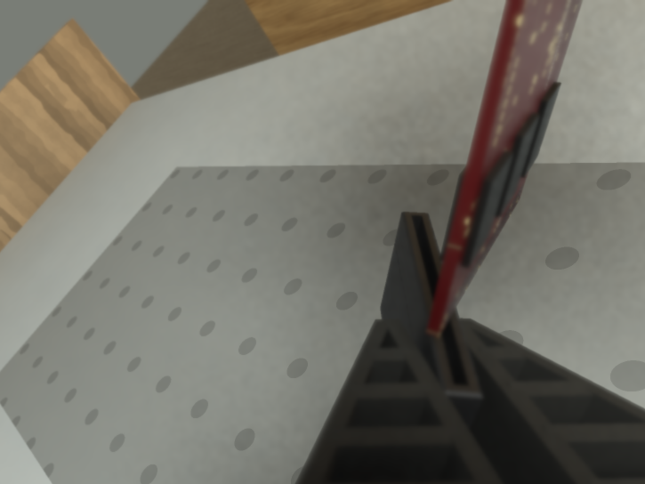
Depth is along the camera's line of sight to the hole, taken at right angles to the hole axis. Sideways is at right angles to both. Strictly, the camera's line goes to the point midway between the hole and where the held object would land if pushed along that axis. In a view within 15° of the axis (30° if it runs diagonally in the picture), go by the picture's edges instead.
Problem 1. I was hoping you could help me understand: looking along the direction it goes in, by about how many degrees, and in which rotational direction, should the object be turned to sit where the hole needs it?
28° counterclockwise

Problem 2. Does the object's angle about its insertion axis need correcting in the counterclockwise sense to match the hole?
Yes.

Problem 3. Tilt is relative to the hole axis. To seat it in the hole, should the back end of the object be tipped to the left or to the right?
right

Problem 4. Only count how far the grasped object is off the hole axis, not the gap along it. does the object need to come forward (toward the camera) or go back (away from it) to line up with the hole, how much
forward, 4 mm

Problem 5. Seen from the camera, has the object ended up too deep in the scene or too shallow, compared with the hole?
Too deep

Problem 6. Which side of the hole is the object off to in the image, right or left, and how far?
Right, 5 mm
